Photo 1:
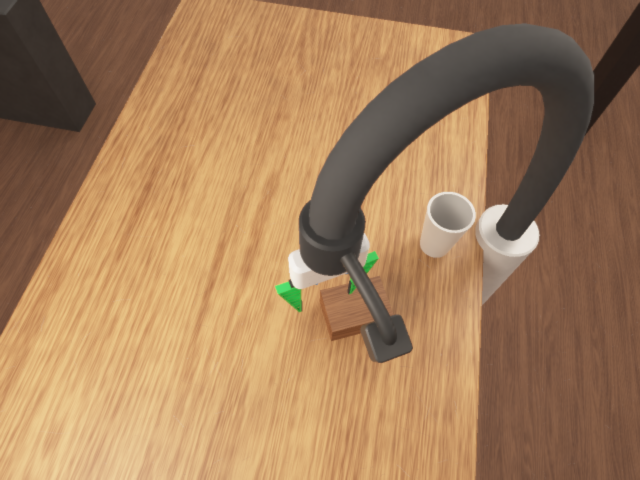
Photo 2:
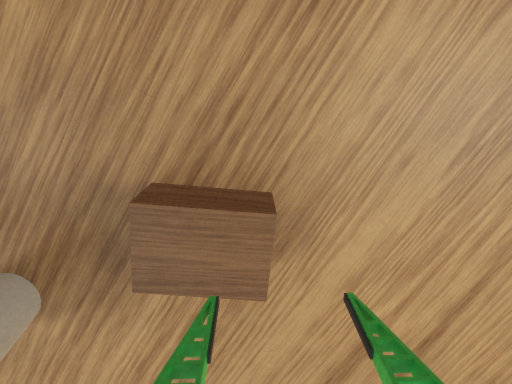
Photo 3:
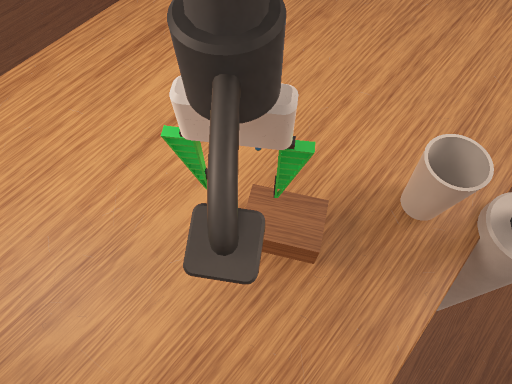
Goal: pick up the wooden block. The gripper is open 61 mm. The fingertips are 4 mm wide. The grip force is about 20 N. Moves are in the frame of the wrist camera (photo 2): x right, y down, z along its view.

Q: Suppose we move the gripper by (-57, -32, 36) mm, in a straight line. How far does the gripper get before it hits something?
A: About 61 mm

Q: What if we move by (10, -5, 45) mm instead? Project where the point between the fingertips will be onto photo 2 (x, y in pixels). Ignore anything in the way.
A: (291, 266)
